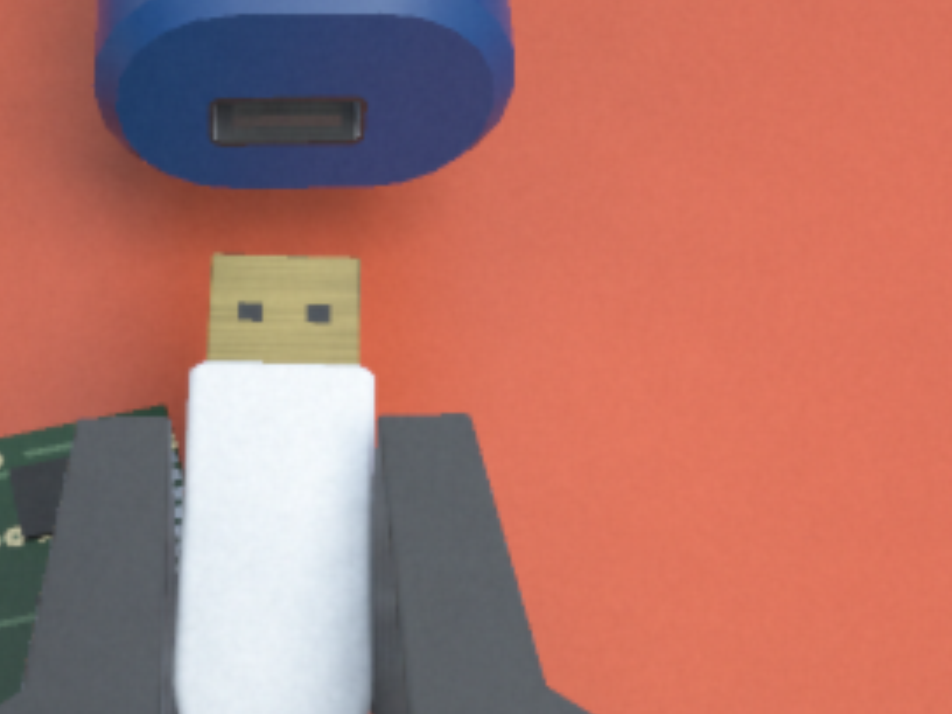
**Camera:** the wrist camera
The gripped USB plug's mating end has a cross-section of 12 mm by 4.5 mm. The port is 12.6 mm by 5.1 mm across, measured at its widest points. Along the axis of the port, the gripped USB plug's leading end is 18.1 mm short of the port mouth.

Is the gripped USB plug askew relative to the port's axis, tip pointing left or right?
Right
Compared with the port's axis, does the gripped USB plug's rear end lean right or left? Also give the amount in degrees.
Left, 3 degrees
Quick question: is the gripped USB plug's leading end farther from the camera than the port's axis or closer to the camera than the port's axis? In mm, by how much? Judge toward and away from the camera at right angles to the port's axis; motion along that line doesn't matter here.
Closer, 3.2 mm
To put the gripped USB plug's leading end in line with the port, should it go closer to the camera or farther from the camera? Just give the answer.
Farther
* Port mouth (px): x=287, y=121
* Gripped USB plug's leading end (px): x=285, y=271
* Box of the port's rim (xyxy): [214, 100, 361, 141]
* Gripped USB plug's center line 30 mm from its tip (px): x=274, y=602
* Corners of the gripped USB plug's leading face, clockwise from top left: x=211, y=251, x=361, y=255, x=357, y=289, x=212, y=285
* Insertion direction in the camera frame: [-0.01, -0.91, 0.42]
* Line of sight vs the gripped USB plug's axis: 53 degrees
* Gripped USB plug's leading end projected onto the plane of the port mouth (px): x=281, y=96
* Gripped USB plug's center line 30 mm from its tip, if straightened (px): x=293, y=605
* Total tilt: 3 degrees
